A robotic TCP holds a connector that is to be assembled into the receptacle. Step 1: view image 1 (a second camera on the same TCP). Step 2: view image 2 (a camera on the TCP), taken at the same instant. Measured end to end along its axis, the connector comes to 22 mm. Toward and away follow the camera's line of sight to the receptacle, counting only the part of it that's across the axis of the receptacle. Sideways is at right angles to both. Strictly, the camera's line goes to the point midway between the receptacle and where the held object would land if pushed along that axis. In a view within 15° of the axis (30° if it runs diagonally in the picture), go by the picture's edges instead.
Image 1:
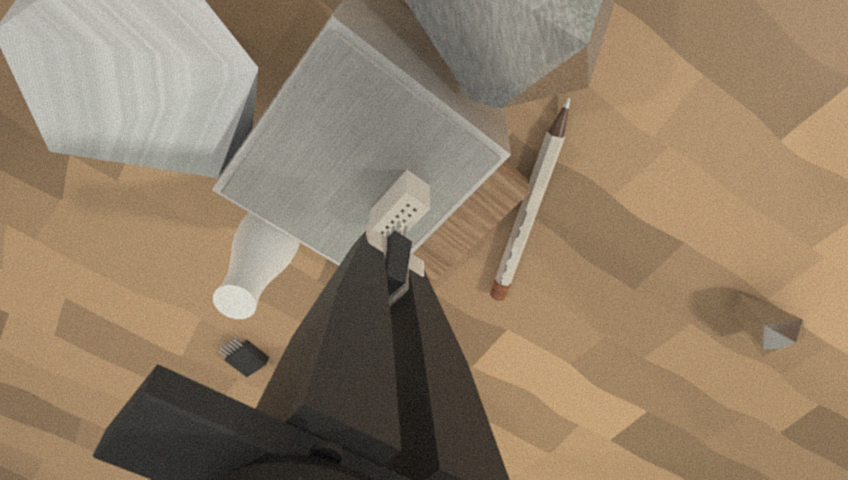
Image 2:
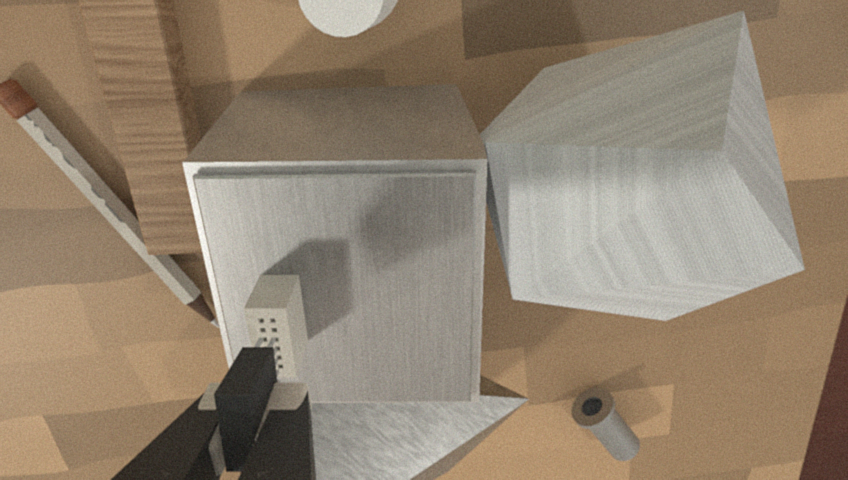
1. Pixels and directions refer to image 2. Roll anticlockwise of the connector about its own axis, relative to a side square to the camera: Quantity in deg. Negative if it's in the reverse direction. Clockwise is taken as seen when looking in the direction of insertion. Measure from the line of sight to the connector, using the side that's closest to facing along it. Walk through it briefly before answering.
Across its tip, its midline runs from x=262, y=365 to x=278, y=365
Square to the camera, that would run from x=263, y=362 to x=278, y=369
So it's rolled about 28° anticlockwise
Answer: 28
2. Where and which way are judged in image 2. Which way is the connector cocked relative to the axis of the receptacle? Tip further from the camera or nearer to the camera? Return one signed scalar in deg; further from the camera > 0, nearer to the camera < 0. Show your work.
Tip at x=270, y=365
20 mm back along its center line: x=240, y=426
If it were straight, that would be at x=243, y=439
The difference has a component of 10.9 px nearer to the camera
At about 3.97 px/mm, that's 10.9 / 3.97 = 2.7 mm
Its tail end leans asin(2.7 / 20) = 8° that way, so its tip points further from the camera
Answer: 8
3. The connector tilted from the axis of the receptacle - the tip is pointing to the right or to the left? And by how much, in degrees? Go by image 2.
3° right
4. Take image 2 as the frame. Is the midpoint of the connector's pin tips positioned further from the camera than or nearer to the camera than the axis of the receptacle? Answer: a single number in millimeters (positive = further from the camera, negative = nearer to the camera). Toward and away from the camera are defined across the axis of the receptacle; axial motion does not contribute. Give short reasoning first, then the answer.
Image 2: tip at x=270, y=365, receptacle at x=271, y=344
Image 1: tip at x=389, y=236, receptacle at x=398, y=221
Let g be the gap along the axis, d the offset away from image 2's camera, and s the offset to the right in image 2
s ≈ 1.6 mm
In image 2 it looks 4.1 mm out along the axis: 0.66 g + 0.75 d - 0.01 s = 4.1
In image 1 it looks 4.3 mm out along the axis: 0.56 g - 0.43 d - 0.7 s = 4.3
Solving: g = 8.3 mm, d = -1.8 mm
Answer: -1.8
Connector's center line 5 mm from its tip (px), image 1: x=386, y=248
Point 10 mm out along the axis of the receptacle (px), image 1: x=397, y=241
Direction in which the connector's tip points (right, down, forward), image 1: [0.09, -0.67, 0.73]
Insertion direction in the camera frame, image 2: [0.02, -0.48, 0.88]
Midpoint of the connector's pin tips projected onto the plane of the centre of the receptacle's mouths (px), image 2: x=280, y=340
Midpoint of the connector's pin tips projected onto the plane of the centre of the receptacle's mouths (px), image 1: x=390, y=220
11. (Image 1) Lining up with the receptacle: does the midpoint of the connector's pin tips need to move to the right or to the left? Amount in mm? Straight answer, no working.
2.3 mm right
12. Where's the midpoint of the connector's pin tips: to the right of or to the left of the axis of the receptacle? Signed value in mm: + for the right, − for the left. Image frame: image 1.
-2.3
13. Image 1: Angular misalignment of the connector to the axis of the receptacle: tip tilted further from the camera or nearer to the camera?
Nearer
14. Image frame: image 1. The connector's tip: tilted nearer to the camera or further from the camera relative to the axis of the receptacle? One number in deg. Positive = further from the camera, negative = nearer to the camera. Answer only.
-7
